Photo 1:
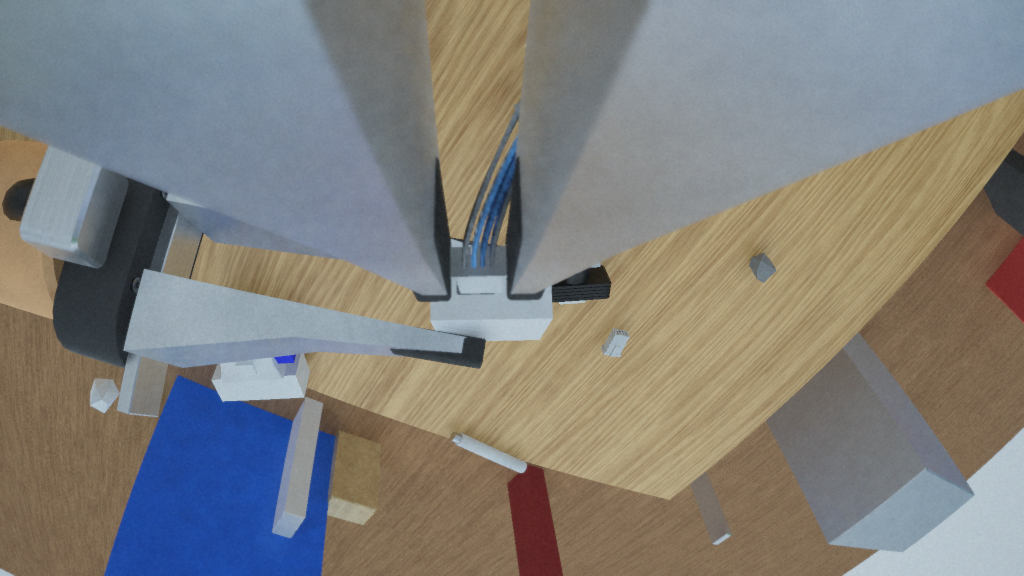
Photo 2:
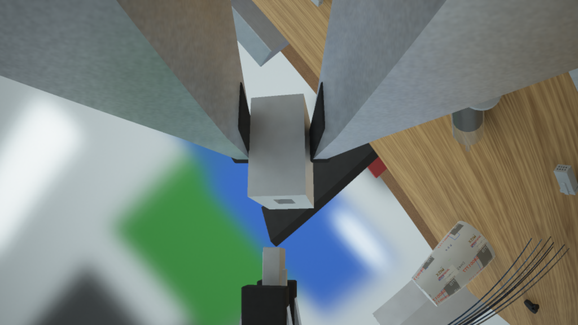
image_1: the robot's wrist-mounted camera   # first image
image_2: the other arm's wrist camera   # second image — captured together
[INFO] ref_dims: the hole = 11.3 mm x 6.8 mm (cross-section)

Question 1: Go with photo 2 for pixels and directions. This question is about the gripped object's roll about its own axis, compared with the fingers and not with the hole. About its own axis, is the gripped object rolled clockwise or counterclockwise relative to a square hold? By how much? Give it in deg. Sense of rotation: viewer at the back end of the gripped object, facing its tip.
0°

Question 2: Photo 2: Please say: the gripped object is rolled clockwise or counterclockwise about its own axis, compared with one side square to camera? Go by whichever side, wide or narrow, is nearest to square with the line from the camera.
counterclockwise

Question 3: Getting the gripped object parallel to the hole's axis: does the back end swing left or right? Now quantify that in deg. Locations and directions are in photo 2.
1° right

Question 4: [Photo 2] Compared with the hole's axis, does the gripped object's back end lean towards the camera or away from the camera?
towards

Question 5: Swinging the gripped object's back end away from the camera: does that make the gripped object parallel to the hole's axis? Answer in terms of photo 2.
yes

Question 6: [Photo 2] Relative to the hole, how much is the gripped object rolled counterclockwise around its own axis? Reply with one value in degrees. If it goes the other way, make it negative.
0
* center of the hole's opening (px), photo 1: (476, 283)
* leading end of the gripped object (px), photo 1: (481, 281)
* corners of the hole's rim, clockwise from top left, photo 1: (456, 271), (495, 271), (496, 294), (456, 294)
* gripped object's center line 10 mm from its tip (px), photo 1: (479, 270)
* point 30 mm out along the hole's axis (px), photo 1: (474, 249)
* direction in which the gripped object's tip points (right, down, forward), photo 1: [-0.01, 0.25, 0.97]
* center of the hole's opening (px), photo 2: (284, 201)
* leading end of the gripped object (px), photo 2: (274, 247)
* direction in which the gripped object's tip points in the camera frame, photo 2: [0.02, -0.95, 0.32]
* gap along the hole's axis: 17 mm
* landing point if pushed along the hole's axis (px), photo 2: (274, 202)
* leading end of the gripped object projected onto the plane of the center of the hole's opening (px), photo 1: (481, 297)
